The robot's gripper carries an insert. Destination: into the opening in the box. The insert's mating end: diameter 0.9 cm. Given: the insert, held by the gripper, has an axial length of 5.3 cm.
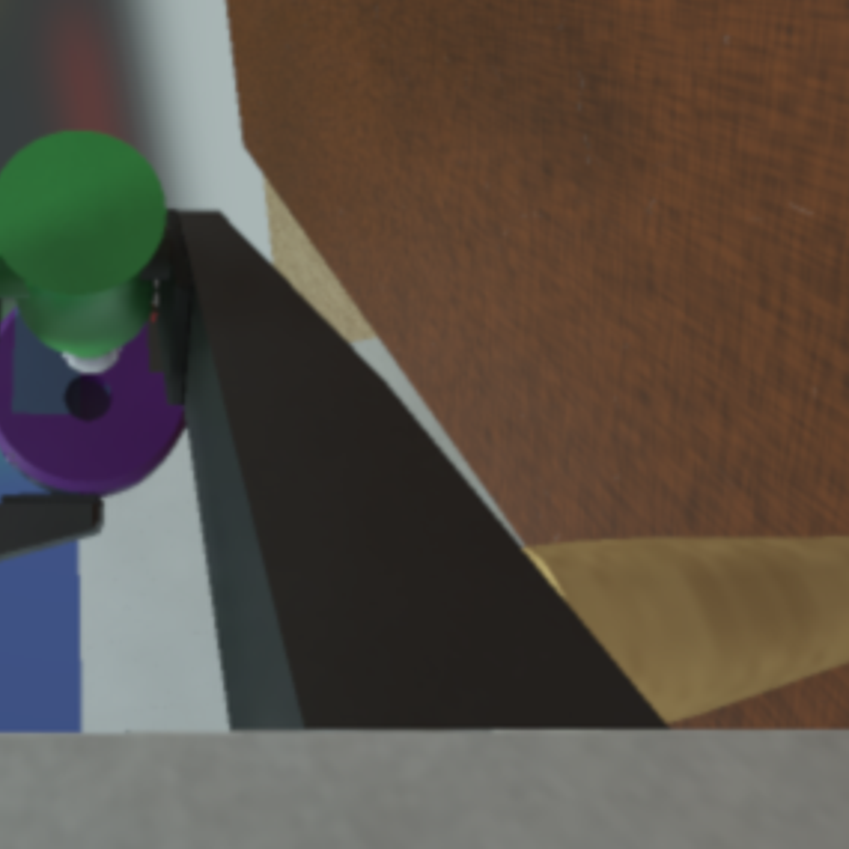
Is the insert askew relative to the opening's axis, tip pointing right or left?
right
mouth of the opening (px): (88, 397)
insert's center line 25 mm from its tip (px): (86, 296)
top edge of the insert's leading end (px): (91, 317)
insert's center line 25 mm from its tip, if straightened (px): (94, 295)
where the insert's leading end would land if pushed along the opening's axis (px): (88, 399)
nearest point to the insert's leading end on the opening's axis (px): (91, 342)
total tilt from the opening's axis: 2°
